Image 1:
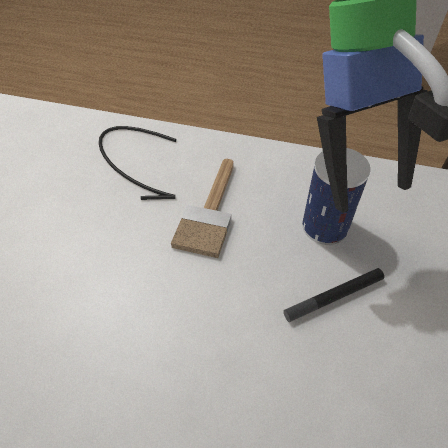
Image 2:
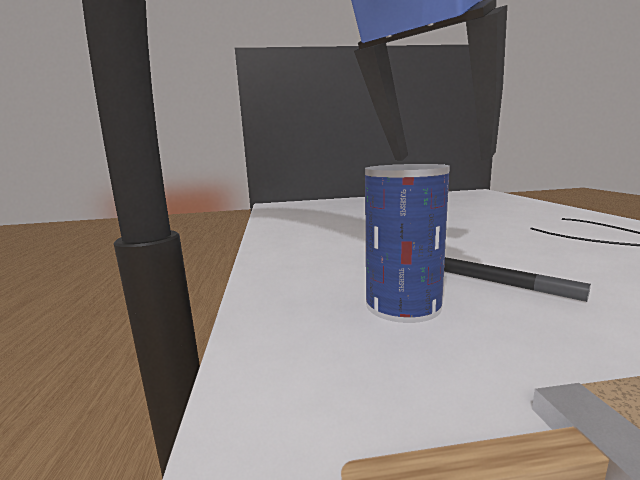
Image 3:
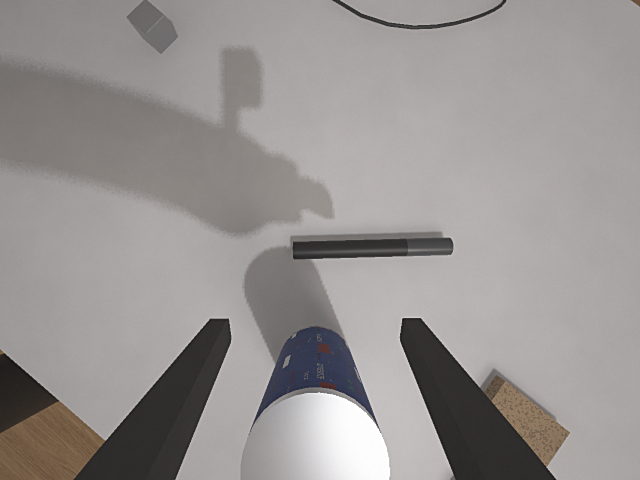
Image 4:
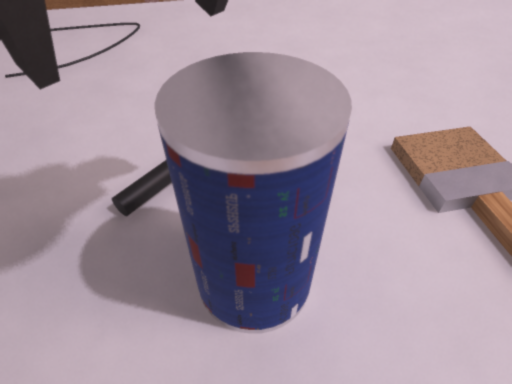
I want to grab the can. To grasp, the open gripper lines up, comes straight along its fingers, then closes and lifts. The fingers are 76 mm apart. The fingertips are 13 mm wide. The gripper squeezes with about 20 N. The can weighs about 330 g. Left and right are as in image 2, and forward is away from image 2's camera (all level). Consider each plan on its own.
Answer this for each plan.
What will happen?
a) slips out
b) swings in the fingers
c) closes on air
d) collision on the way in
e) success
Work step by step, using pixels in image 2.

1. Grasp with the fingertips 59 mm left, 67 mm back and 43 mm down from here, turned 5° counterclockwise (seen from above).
Open fingertips: (350, 217) and (439, 227)
Their height above the table: 82 mm
Way in: clear.
The fingers overlap it by 26 mm from their tips.
They meet a corner or a slope.
That's too steep for friction to hold.
Answer: a

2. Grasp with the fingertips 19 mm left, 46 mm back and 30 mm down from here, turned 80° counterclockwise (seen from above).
Open fingertips: (404, 204) and (462, 192)
Their height above the table: 96 mm
Way in: a finger hits the can at (417, 170).
Answer: d

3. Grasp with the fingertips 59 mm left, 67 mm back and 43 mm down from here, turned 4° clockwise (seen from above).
Open fingertips: (355, 216) and (437, 229)
Their height above the table: 82 mm
Way in: clear.
The fingers overlap it by 28 mm from their tips.
They meet a corner or a slope.
That's too steep for friction to hold.
Answer: a

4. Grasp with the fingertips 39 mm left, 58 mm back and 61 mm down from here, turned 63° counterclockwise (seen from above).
Open fingertips: (371, 245) and (452, 233)
Their height above the table: 65 mm
Way in: clear.
The fingers overlap it by 59 mm from their tips.
Width at the pads: 63 mm
Once gripped, the pads press on it about 15° from head-on.
Weight: about 330 g
Center of mass: (404, 239)
The pads can hold that.
Answer: e

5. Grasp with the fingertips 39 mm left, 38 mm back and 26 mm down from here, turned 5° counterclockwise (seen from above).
Open fingertips: (369, 190) and (454, 195)
Their height above the table: 100 mm
Way in: clear.
The fingers overlap it by 28 mm from their tips.
Width at the pads: 65 mm
Once gripped, the pads press on it head-on.
Weight: about 330 g
Center of mass: (404, 239)
The pads can hold that.
Answer: e

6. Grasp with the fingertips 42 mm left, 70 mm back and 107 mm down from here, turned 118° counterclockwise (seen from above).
Open fingertips: (410, 319) and (413, 280)
Their height above the table: 19 mm
Way in: a finger hits the can at (441, 215).
Answer: d

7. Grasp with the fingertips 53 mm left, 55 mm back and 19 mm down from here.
Open fingertips: (358, 185) and (442, 190)
Their height above the table: 107 mm
Way in: clear.
The fingers overlap it by 20 mm from their tips.
Width at the pads: 62 mm
Once gripped, the pads press on it about 15° from head-on.
Weight: about 330 g
Center of mass: (404, 239)
The pads can hold that.
Answer: e

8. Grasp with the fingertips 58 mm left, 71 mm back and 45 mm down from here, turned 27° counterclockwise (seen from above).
Open fingertips: (345, 224) and (446, 226)
Their height above the table: 80 mm
Way in: clear.
The fingers overlap it by 23 mm from their tips.
They meet a corner or a slope.
That's too steep for friction to hold.
Answer: a
